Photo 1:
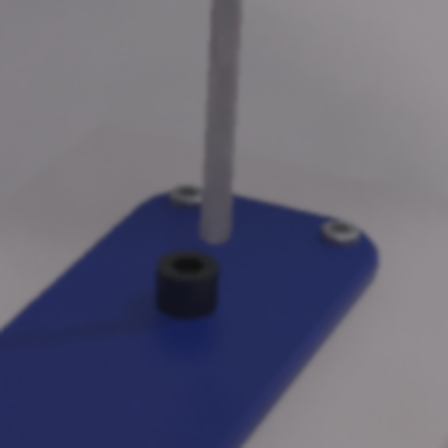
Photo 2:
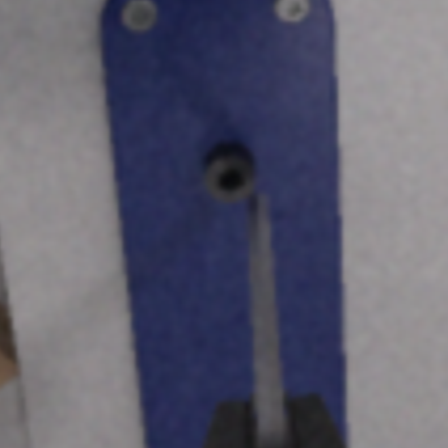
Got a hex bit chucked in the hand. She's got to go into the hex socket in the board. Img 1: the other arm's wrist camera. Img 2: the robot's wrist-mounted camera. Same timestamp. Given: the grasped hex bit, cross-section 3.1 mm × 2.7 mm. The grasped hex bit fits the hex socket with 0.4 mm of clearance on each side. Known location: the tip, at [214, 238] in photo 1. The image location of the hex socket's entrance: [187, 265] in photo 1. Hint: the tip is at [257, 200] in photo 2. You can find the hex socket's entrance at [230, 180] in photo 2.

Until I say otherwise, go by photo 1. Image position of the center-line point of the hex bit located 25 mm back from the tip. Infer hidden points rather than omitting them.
[226, 14]

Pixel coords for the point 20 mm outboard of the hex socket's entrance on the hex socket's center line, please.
[195, 92]

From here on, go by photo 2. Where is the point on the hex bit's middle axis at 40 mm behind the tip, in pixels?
[269, 393]

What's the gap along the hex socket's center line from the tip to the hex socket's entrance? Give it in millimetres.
4 mm

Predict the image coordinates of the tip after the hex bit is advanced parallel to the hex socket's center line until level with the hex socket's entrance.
[256, 183]

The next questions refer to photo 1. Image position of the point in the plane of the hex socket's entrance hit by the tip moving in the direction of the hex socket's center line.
[213, 275]

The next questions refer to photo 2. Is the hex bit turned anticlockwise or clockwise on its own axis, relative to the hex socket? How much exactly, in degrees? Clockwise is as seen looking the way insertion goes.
Unclear from this view: somewhere between 6.0 degrees clockwise and 31.0 degrees anticlockwise. A closer look or another angle would help.

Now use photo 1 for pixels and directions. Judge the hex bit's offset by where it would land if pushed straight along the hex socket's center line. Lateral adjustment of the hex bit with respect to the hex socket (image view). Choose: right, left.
Left

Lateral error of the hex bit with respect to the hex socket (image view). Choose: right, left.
Right
